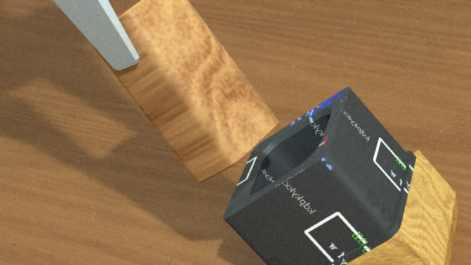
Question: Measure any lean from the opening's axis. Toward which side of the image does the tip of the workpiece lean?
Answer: Left
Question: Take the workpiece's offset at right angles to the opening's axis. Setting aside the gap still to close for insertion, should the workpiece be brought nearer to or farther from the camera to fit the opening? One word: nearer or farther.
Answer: farther
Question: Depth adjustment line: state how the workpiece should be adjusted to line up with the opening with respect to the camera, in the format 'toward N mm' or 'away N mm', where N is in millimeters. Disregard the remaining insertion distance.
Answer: away 13.1 mm
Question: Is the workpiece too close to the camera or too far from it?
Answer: Too close
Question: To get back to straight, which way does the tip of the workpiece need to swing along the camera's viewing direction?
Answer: Away from the camera
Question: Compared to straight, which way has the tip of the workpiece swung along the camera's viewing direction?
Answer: Toward the camera
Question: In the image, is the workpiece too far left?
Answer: Yes
